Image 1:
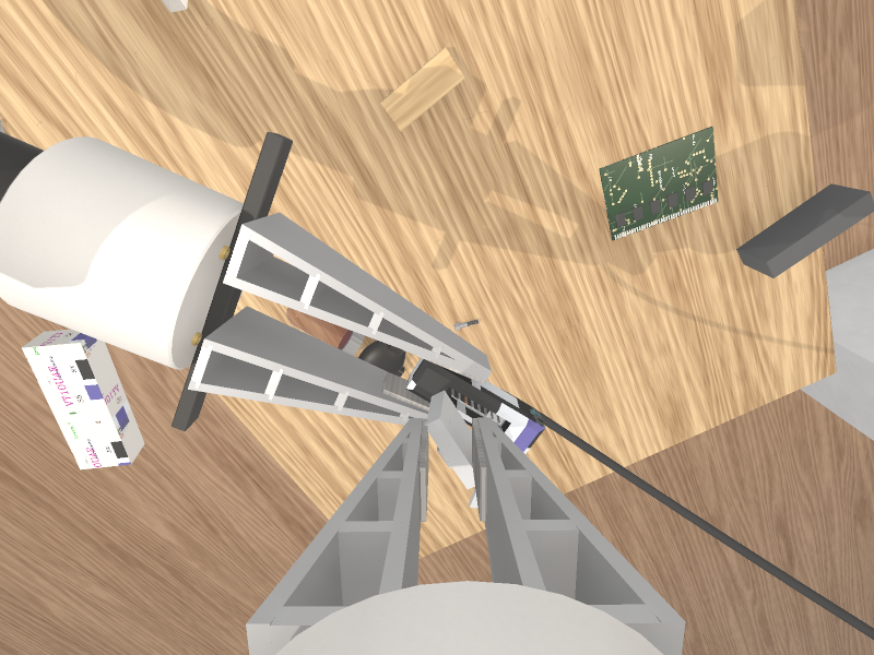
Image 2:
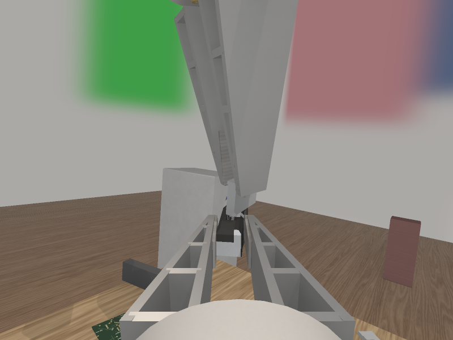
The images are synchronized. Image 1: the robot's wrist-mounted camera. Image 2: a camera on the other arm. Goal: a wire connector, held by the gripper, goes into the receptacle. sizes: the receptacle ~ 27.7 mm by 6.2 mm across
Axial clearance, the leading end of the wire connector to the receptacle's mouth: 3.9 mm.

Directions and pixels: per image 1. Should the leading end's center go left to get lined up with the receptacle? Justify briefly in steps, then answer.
Leading end at [456, 421], receptacle at [476, 411]
Gap along the axis ≈ 3.9 mm
Pushed straight in, it lands at [456, 416]
Its miss has a component of 19.6 px left
Scale that way ≈ 2.64 px/mm
Offset = 19.6 / 2.64 = 7.4 mm
Answer: no

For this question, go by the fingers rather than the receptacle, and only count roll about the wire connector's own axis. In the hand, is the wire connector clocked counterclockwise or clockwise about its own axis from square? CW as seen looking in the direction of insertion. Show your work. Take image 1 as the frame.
Across its leading end, its midline runs from [450, 424] to [463, 418]
Square in the fingers, that would run from [449, 420] to [464, 421]
So it's rolled about 30° counterclockwise
Answer: counterclockwise

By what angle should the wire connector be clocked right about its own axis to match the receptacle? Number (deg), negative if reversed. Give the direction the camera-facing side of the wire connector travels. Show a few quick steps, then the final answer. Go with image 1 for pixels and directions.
Across its leading end, its midline runs from [450, 424] to [463, 418]
Matched to the receptacle, that would run from [452, 426] to [460, 415]
So it's rolled about 28° right
Answer: -28

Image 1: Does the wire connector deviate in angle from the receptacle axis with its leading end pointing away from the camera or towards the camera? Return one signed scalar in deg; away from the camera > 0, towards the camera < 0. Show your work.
Leading end at [456, 421]
20 mm back along its center line: [453, 452]
If it were straight, that would be at [456, 449]
The difference has a component of 3.7 px away from the camera
At about 2.65 px/mm, that's 3.7 / 2.65 = 1.4 mm
Its tail end leans asin(1.4 / 20) = 4° that way, so its leading end points towards the camera
Answer: -4

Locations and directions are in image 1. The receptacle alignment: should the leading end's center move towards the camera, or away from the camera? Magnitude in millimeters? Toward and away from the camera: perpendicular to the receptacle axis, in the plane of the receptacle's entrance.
1.8 mm towards

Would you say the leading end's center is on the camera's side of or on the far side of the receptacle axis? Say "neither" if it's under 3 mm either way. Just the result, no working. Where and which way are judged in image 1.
neither

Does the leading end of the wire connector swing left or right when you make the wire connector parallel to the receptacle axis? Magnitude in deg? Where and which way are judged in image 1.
2° left

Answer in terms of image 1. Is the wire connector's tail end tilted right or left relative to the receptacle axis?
left

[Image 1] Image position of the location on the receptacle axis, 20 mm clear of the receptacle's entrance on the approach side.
[478, 438]

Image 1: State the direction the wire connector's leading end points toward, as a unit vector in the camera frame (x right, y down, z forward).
[0.08, -0.35, 0.93]

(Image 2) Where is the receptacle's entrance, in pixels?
[233, 209]

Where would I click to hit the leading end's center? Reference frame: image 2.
[241, 208]

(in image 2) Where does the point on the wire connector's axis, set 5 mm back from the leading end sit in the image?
[242, 201]

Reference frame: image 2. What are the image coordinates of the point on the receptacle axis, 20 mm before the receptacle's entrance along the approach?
[233, 181]

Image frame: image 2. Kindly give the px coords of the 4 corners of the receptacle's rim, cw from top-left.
[230, 201], [239, 201], [236, 220], [226, 219]

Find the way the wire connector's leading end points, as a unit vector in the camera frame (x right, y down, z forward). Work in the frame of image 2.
[-0.07, 0.95, 0.30]

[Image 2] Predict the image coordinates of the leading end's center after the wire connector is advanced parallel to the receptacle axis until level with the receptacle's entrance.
[241, 213]
